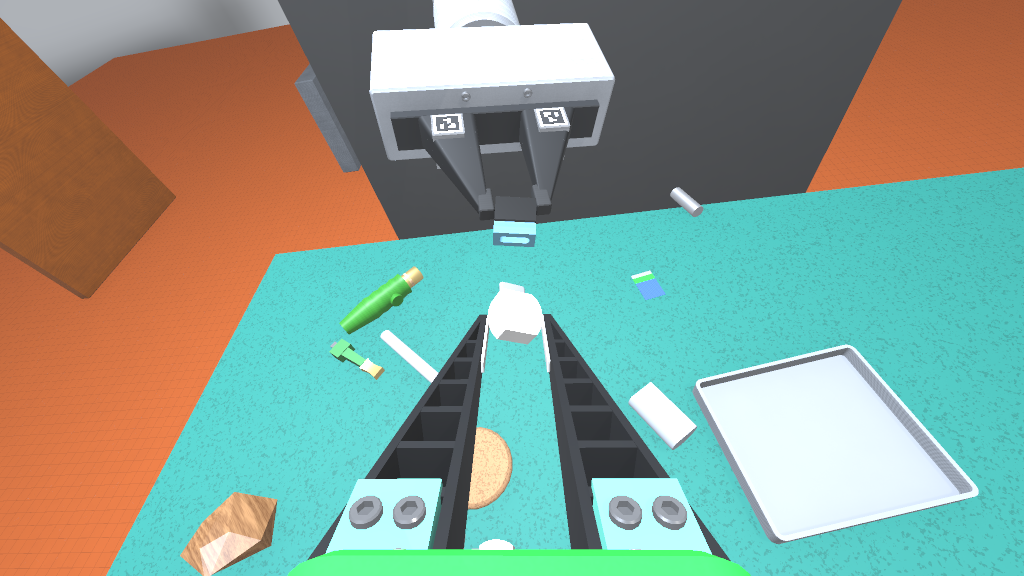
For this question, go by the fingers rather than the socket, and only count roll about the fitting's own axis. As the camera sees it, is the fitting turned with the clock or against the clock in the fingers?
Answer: with
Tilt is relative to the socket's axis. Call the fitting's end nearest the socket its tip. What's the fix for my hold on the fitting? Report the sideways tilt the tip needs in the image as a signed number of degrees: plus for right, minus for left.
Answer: 6°
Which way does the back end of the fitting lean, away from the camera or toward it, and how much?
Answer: Toward the camera, 5 degrees.
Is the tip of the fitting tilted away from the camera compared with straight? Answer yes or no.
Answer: yes
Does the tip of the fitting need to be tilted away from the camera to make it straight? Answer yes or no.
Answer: no
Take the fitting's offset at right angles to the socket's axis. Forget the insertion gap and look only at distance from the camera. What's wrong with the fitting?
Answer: Too far from the camera.
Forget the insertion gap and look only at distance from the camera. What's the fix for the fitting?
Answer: Move it toward the camera.
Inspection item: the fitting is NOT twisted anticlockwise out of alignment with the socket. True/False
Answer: True
